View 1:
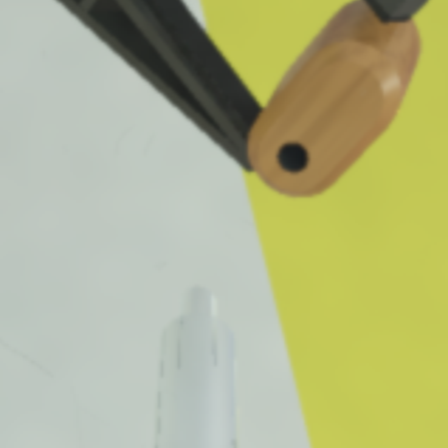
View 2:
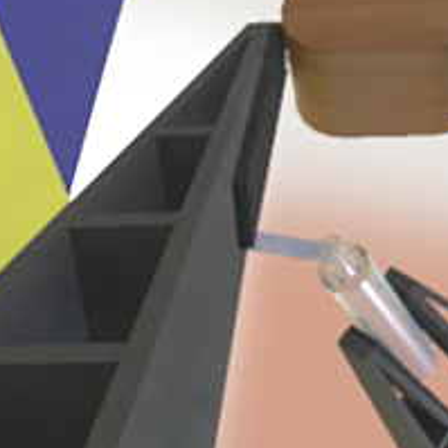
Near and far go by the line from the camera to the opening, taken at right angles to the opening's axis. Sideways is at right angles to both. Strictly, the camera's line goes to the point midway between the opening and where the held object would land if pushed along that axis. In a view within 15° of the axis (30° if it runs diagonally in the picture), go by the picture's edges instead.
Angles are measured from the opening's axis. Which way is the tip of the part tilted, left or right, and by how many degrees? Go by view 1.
Left, 13 degrees
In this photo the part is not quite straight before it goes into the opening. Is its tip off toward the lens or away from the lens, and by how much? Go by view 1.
Away from the lens, 8°
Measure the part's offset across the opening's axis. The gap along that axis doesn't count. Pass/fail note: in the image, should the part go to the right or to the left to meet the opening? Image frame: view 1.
To the right
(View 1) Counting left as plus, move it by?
-2 mm
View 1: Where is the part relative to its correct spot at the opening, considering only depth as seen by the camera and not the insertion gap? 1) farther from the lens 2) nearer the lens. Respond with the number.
1
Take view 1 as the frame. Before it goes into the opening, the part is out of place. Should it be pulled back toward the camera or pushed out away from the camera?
Pulled back
